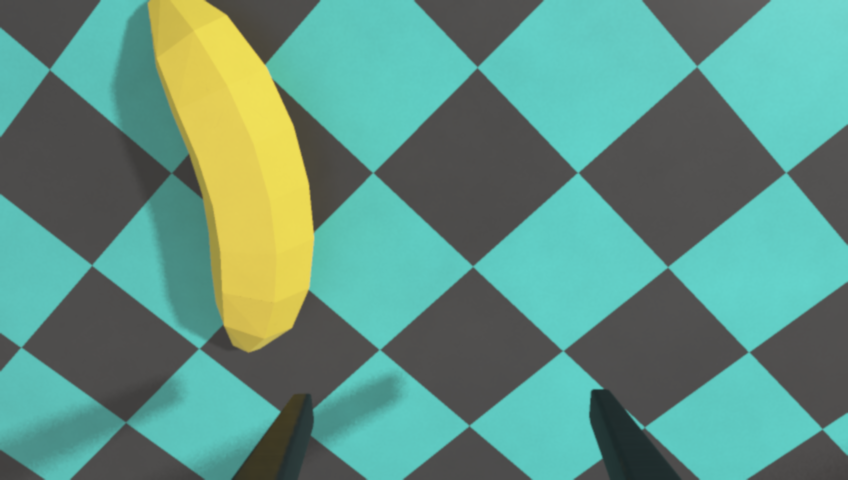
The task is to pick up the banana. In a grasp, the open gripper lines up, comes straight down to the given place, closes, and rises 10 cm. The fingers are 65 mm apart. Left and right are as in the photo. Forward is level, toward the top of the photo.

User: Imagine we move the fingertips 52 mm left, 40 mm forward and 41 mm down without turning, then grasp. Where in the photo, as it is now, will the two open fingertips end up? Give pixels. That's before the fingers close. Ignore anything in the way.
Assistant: (143, 191) and (379, 185)

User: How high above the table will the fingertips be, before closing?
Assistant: 7 mm

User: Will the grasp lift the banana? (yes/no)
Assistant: yes

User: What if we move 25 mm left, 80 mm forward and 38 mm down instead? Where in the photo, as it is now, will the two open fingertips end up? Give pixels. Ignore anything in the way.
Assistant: (221, 40) and (485, 31)

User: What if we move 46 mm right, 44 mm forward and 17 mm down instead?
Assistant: (511, 211) and (793, 204)
